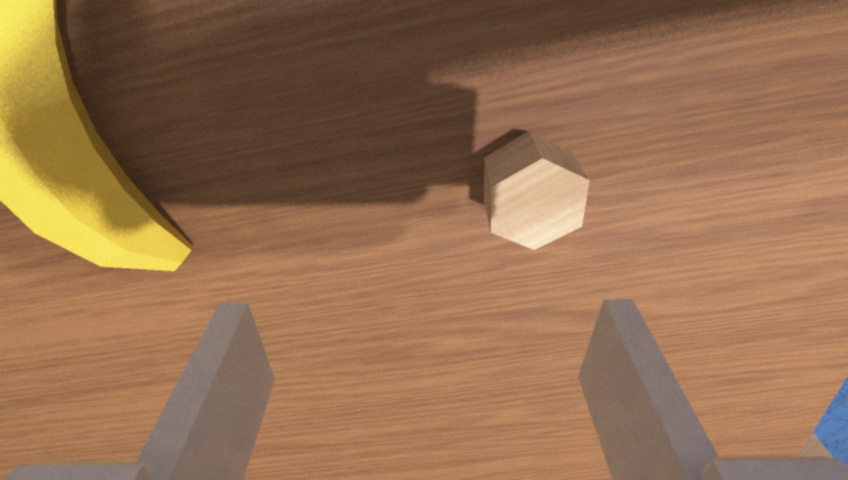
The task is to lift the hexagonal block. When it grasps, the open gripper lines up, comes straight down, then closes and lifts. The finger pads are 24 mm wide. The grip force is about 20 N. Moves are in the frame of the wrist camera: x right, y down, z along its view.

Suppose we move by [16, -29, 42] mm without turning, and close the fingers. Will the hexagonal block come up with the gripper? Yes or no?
No

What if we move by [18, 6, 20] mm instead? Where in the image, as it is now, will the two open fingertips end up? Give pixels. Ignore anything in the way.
[364, 344] and [630, 342]

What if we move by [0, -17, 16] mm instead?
[289, 253] and [565, 251]
